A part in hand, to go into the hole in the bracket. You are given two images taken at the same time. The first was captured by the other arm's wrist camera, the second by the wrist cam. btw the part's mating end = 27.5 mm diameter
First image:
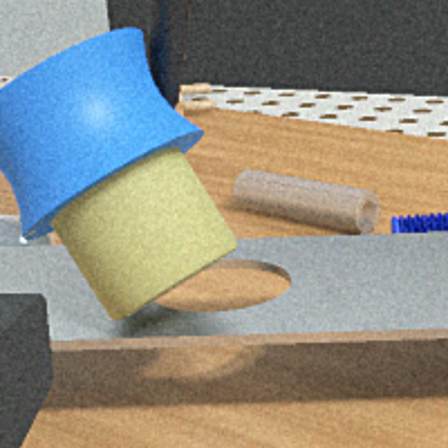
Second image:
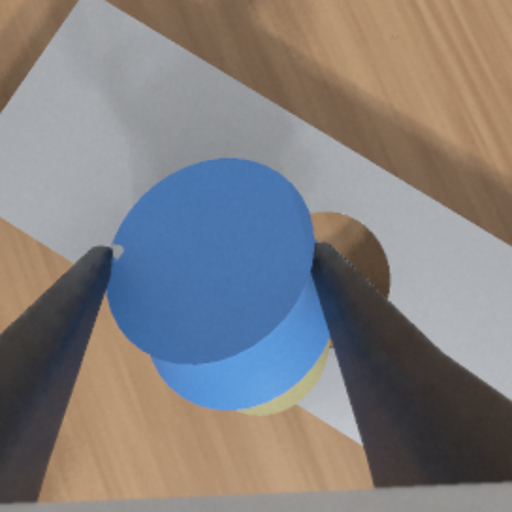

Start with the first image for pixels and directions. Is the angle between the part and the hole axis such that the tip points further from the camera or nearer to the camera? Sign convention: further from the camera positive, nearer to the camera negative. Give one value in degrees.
-22

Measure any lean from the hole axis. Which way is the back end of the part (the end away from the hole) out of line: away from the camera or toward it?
Away from the camera

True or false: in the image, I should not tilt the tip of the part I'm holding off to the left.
False

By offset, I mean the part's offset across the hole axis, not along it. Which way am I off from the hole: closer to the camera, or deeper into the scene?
Closer to the camera.

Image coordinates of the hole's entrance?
(220, 284)

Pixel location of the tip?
(177, 284)

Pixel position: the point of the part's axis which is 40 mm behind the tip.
(61, 100)

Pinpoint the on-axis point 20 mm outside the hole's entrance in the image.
(212, 190)

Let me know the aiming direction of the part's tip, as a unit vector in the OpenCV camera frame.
[0.53, 0.85, 0.06]

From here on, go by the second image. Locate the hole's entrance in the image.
(327, 278)

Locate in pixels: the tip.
(267, 347)

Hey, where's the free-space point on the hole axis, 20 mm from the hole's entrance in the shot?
(339, 285)

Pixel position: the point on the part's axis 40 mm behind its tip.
(213, 260)

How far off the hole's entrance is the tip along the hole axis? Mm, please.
7.5 mm

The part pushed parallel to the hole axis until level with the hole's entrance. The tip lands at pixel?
(265, 343)

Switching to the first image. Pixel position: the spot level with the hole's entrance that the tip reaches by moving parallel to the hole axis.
(181, 321)

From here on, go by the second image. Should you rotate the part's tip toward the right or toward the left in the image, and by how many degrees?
Toward the left, 17°
